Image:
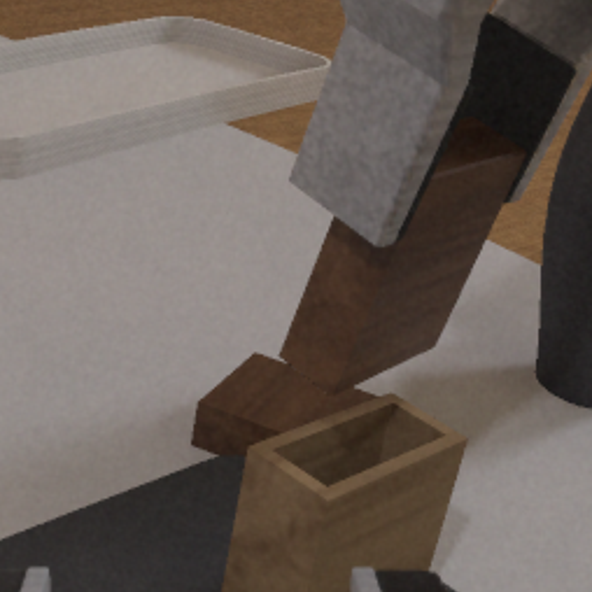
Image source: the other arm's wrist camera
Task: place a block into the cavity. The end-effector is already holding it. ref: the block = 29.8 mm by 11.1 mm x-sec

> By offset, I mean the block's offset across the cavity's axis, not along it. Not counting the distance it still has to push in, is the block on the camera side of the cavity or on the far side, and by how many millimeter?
On the far side, 2.7 mm.
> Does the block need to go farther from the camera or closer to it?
Closer to the camera, by 2.7 mm.
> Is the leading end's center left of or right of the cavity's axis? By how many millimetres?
left, 3.8 mm
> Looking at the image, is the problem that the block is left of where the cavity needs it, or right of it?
It's left of it.
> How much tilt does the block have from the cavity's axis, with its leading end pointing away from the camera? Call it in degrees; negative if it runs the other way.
6
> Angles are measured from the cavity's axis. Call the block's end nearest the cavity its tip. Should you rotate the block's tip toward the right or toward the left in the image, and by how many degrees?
Toward the right, 10°
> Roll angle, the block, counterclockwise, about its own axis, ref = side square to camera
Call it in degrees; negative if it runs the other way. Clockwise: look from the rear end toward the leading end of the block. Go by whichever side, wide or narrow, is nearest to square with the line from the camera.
-25
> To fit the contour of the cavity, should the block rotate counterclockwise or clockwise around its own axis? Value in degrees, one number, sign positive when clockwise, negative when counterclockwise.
6
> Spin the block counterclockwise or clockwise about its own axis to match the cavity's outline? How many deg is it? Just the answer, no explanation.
clockwise, 6°
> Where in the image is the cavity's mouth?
(362, 442)
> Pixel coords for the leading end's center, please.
(359, 353)
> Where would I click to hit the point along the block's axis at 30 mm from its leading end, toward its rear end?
(427, 198)
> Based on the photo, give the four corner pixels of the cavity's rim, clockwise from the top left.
(271, 449), (393, 402), (446, 435), (327, 487)
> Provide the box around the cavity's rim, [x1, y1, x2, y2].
[271, 402, 446, 487]
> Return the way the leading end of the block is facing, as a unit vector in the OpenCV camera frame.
[-0.27, 0.68, 0.68]
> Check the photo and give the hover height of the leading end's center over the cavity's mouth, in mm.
14.5 mm
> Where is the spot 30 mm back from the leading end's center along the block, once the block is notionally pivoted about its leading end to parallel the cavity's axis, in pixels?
(397, 181)
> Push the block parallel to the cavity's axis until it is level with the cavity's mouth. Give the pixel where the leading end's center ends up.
(342, 429)
